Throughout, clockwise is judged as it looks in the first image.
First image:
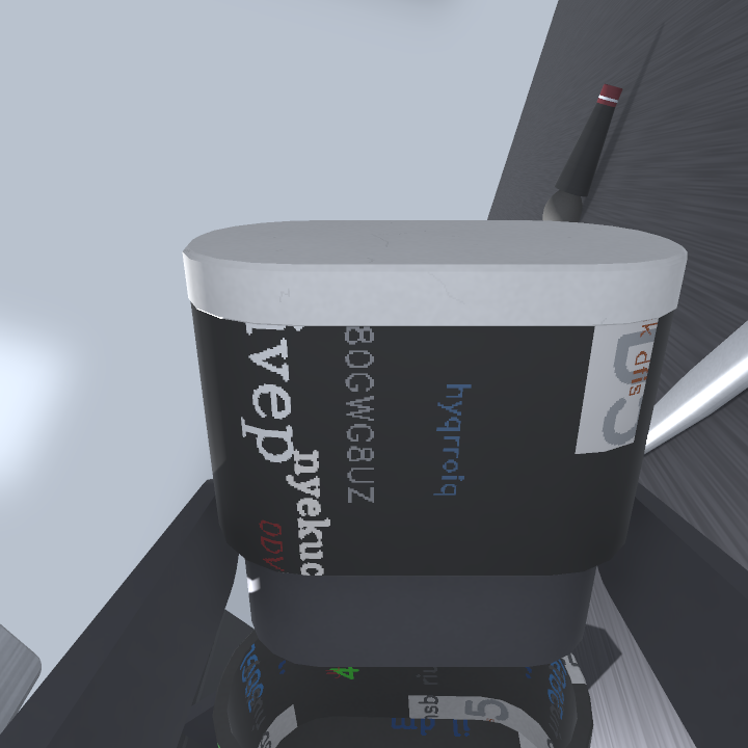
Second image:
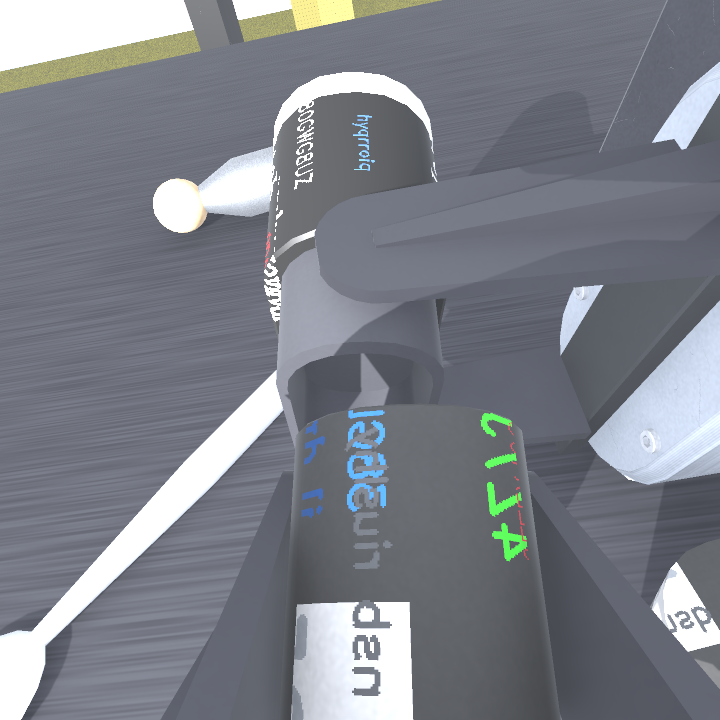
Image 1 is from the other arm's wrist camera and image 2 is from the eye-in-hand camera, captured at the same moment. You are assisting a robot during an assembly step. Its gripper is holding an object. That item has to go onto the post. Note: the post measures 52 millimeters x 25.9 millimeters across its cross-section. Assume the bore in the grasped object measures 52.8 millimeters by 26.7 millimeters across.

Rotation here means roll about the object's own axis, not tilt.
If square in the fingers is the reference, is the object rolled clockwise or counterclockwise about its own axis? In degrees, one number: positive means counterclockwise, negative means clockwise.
-4

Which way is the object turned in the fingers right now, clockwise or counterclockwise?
Clockwise
